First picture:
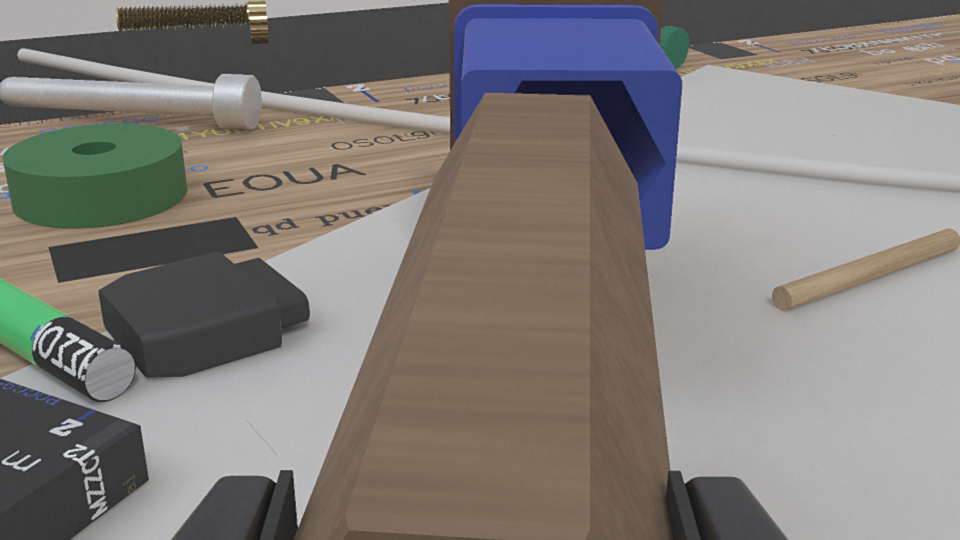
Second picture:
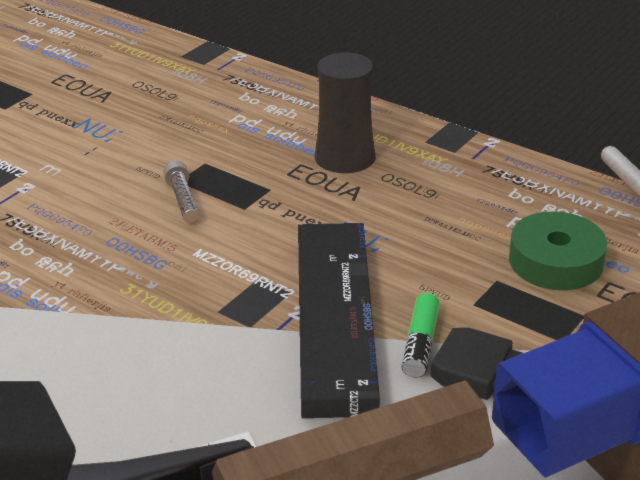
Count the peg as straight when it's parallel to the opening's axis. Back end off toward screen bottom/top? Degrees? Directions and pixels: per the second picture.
Toward screen top, 4°
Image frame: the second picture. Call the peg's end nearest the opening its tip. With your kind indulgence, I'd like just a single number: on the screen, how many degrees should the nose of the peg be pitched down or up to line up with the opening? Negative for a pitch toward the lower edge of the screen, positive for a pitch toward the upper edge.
+4°
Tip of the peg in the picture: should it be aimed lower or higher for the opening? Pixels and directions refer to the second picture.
higher
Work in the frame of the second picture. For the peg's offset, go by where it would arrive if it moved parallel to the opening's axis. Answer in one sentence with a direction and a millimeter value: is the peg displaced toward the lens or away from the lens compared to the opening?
It is displaced 1.1 mm away from the lens.
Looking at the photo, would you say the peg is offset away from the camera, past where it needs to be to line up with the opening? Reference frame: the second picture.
Yes
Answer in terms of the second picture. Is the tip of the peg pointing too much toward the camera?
Yes
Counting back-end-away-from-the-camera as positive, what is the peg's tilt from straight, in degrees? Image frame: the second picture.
4 degrees
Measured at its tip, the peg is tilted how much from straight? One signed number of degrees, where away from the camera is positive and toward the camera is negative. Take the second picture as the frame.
-4°
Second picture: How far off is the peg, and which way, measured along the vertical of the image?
6.6 mm toward the top
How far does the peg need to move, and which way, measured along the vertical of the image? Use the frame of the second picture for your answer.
6.6 mm toward the bottom
